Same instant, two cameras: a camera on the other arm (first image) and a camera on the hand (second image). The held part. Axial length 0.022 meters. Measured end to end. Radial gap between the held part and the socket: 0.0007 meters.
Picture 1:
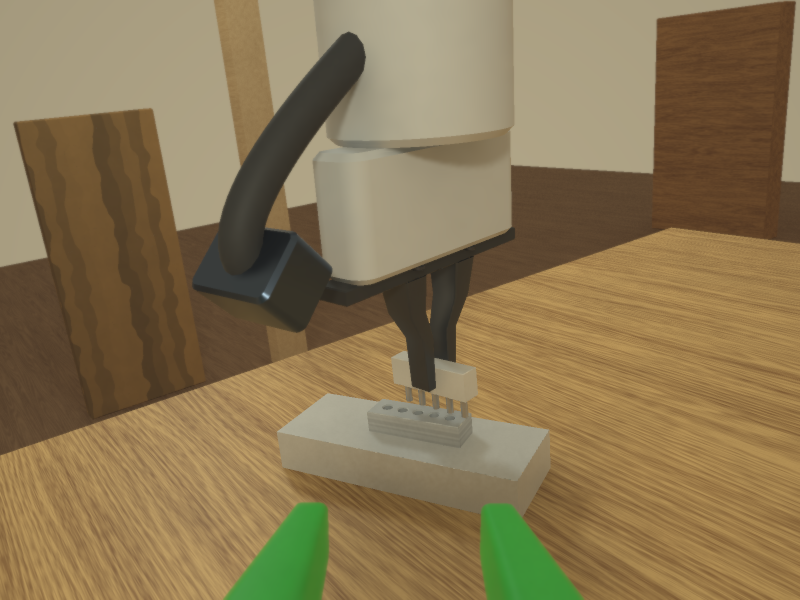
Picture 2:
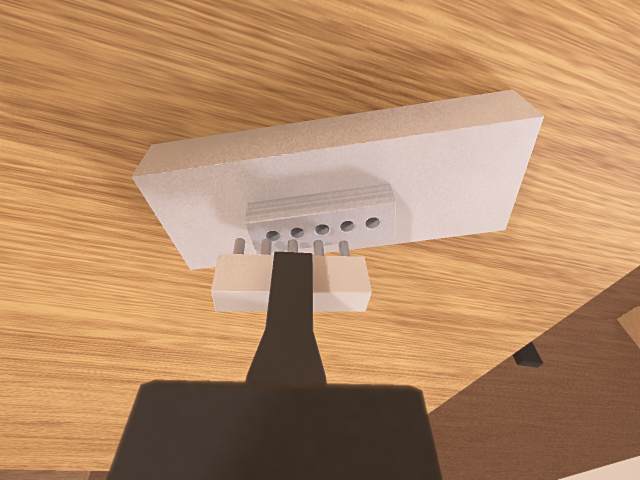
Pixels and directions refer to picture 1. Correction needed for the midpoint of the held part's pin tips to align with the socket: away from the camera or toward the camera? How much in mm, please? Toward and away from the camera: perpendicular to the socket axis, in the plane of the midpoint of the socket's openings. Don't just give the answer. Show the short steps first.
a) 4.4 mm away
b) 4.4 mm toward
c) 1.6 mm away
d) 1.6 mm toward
Picture 1: leading end at (436, 407), socket at (418, 412)
Picture 2: leading end at (292, 242), socket at (322, 230)
Let g be the gap along the axis, d the offset away from picture 1's camera, and s the offset to the right in picture 1
s ≈ 8.4 mm
In picture 1 it looks 1.2 mm out along the axis: 0.89 g + 0.46 d - 0.01 s = 1.2
In picture 2 it looks -9.5 mm across the axis (right is positive): 0.55 d - 0.84 s = -9.5
Solving: g = 3.7 mm, d = -4.4 mm
=> a

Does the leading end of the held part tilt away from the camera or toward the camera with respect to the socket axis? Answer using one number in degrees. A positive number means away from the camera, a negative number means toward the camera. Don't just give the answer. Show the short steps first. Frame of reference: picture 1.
If it were straight, the held part would be seen about 63° from end-on
It's seen about 64° from end-on
Its tail end leans 64 - 63 = 1° away from the camera, so its leading end points toward the camera
=> -1

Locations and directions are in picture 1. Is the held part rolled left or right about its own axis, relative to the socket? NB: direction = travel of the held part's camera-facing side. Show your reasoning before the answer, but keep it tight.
Across its leading end, its midline runs from (407, 399) to (467, 416)
Matched to the socket, that would run from (402, 402) to (472, 413)
So it's rolled about 13° left
=> left
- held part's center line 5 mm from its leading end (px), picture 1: (435, 397)
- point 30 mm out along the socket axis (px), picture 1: (412, 351)
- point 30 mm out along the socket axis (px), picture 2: (327, 310)
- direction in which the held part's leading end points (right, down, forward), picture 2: [-0.06, -0.71, 0.70]
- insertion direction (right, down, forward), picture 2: [-0.04, -0.70, 0.71]
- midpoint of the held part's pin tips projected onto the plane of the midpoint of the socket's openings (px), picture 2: (292, 234)
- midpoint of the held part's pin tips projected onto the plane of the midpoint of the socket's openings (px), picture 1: (437, 415)
